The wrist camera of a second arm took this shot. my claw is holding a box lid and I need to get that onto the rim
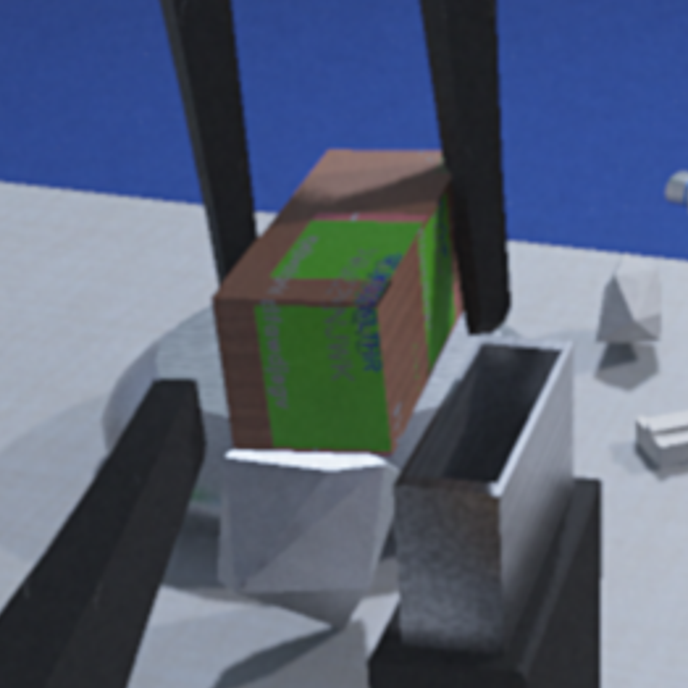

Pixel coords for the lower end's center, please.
(365, 362)
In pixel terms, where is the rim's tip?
(489, 408)
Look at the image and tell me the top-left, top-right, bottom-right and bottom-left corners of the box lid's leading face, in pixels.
(343, 284), (476, 287), (392, 458), (233, 452)
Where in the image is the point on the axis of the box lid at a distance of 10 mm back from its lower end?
(357, 290)
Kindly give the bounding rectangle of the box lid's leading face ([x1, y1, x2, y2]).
[233, 284, 476, 458]
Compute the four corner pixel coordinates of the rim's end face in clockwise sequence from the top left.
(481, 334), (573, 341), (499, 495), (392, 484)
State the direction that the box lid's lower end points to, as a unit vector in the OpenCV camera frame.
[0.02, 0.88, 0.48]
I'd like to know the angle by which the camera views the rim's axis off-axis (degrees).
63 degrees
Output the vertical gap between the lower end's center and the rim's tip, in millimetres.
8.8 mm
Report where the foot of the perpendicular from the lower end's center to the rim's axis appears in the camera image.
(487, 348)
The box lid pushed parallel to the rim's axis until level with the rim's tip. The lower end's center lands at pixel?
(369, 423)
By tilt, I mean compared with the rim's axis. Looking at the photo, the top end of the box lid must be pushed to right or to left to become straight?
right
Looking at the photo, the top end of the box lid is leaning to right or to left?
left
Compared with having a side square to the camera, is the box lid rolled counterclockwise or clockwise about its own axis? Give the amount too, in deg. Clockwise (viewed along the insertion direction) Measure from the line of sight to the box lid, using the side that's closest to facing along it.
clockwise, 17 degrees
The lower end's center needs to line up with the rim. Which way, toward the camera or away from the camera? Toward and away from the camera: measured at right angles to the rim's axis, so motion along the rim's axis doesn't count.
away
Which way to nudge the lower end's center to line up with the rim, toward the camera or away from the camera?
away
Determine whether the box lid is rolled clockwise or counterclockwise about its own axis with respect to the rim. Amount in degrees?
counterclockwise, 3 degrees
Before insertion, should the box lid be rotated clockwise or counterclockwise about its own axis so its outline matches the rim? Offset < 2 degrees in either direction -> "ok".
clockwise
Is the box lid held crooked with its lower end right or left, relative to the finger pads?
right
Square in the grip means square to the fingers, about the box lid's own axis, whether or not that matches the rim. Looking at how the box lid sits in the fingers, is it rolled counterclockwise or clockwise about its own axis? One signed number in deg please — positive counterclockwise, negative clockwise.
-25
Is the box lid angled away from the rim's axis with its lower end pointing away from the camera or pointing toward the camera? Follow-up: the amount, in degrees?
toward, 1 degree
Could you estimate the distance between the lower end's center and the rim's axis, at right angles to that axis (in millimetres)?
16.0 mm
